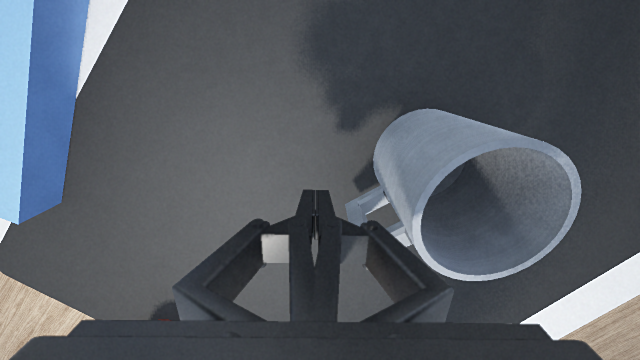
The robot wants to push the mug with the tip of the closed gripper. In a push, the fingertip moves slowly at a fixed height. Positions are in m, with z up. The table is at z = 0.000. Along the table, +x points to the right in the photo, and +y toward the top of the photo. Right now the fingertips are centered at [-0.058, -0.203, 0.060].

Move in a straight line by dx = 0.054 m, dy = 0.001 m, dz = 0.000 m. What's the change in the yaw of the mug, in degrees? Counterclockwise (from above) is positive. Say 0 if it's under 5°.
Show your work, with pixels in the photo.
The push goes from [315, 201] to [420, 199].
In the photo, it goes mostly right.
The center of mass is at [433, 181]. Projected to the push's height, it's at [452, 199].
The push's line passes through the center of mass.
Pushing right, through the center of mass, slides it with almost no turn.
Answer: 0

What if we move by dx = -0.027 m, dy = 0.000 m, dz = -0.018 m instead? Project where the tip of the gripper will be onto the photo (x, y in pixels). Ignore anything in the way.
[269, 187]

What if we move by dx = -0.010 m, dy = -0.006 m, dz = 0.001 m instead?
[297, 211]

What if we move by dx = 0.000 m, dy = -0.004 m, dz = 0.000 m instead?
[315, 207]

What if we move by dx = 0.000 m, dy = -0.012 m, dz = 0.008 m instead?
[315, 230]
